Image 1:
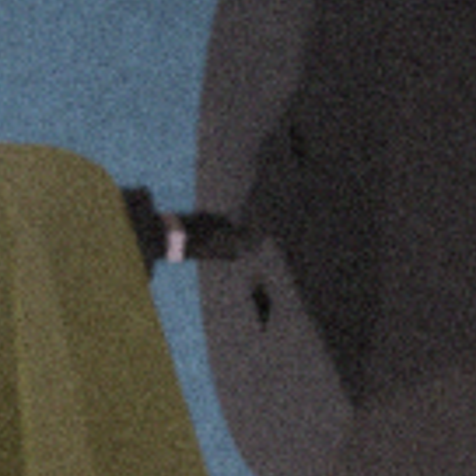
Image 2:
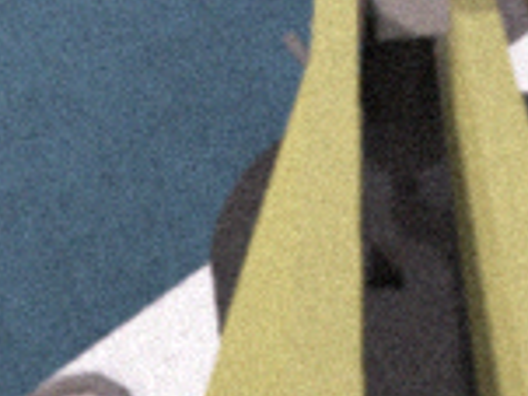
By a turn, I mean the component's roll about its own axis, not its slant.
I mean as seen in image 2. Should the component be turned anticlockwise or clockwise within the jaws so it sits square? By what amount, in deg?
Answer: 9.8° clockwise
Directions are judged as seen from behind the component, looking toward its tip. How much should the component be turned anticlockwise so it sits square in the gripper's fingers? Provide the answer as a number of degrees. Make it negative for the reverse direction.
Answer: -9.8
